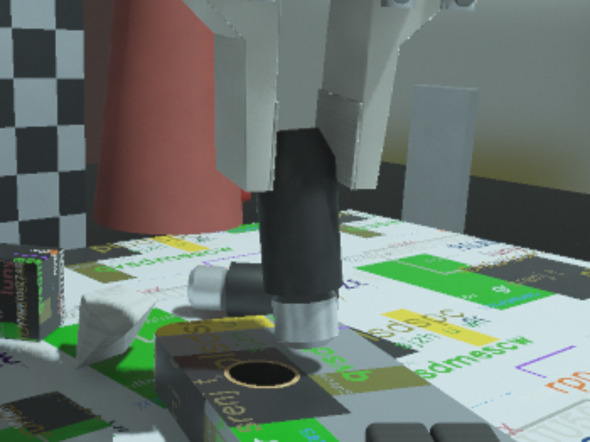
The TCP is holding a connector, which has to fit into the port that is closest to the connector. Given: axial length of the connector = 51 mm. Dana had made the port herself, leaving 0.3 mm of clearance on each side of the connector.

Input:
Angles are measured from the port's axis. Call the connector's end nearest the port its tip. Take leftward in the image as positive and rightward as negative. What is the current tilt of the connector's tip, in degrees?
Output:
-7°
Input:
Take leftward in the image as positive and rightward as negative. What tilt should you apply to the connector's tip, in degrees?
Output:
7°
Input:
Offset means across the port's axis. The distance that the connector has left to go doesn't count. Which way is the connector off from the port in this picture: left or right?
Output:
right
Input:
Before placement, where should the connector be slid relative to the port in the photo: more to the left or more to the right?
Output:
It should be slid more to the left.
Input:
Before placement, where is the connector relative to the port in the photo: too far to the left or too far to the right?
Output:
It's too far to the right.
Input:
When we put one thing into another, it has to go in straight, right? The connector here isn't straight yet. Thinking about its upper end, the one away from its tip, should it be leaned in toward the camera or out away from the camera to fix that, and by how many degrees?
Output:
In toward the camera, 4 degrees.
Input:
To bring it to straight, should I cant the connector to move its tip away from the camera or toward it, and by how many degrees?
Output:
Tip away from the camera, 4°
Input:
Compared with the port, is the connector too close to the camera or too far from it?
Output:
Too far
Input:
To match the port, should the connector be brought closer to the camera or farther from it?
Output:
Closer
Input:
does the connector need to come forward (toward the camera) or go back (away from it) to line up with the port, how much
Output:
forward, 6.5 mm
